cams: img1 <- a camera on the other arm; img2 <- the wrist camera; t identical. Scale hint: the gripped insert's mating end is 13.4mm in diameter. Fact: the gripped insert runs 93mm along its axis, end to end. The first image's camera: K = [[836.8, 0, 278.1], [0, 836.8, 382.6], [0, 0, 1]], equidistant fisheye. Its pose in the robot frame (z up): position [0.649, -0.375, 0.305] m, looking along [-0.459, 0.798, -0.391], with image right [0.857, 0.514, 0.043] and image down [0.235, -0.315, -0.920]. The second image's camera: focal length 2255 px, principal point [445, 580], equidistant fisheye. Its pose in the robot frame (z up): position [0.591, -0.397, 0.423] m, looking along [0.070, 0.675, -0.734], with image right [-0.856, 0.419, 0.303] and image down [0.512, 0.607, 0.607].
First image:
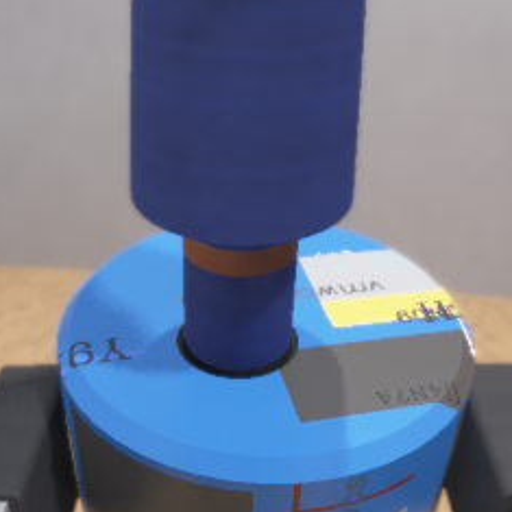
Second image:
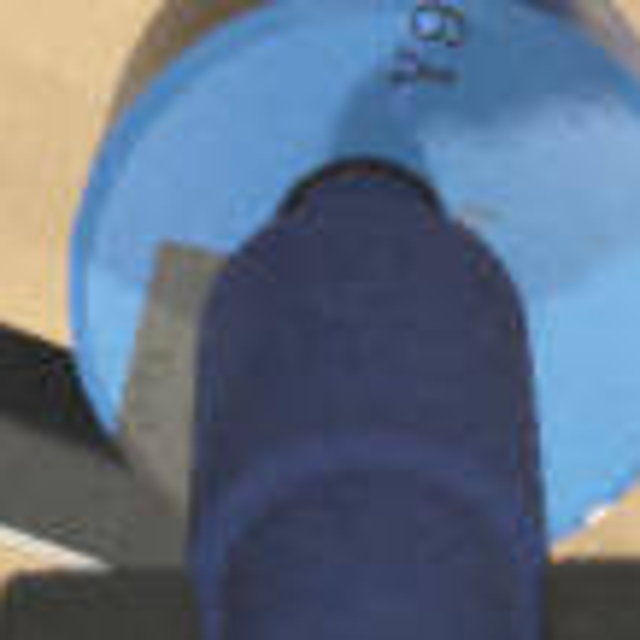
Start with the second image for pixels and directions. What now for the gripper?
It's lined up and straight, so slide it straight in.
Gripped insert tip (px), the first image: [237, 338]
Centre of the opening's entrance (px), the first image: [237, 339]
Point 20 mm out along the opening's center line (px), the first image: [241, 197]
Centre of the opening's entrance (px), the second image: [361, 244]
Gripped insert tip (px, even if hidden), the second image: [361, 244]
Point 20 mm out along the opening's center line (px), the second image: [363, 345]
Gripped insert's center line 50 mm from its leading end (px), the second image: [367, 546]
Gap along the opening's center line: 0.1 mm
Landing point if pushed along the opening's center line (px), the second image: [361, 244]
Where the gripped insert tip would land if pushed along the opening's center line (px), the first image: [237, 339]
